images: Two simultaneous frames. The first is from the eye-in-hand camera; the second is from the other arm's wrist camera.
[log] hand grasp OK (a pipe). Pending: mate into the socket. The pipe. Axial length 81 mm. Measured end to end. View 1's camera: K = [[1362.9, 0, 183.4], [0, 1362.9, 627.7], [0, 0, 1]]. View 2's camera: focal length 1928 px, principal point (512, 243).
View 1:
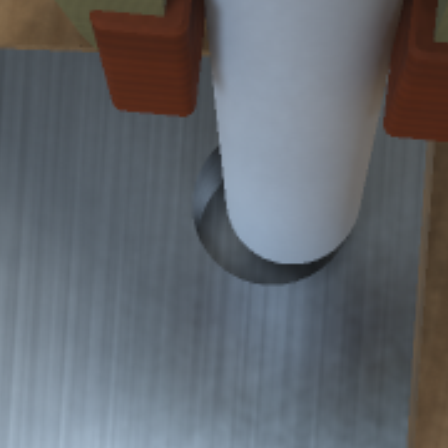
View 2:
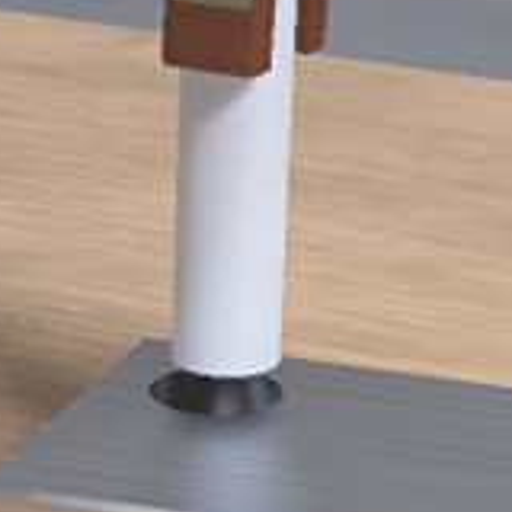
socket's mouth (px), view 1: (273, 204)
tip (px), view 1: (293, 197)
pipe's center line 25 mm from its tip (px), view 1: (296, 130)
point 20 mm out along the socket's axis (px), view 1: (273, 155)
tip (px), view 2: (225, 357)
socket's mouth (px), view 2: (216, 390)
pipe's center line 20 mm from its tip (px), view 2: (229, 244)
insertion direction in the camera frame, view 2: [-0.08, 0.96, 0.28]
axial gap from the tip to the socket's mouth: 5.2 mm
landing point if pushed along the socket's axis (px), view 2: (224, 385)
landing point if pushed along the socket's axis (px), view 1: (292, 208)
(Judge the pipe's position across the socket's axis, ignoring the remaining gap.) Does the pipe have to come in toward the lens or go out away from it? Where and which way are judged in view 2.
in
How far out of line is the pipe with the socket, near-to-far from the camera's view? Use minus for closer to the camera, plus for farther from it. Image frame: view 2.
+2.5 mm
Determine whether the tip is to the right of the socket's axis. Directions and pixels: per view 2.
yes
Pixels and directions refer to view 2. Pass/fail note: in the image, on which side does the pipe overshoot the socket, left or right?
Right
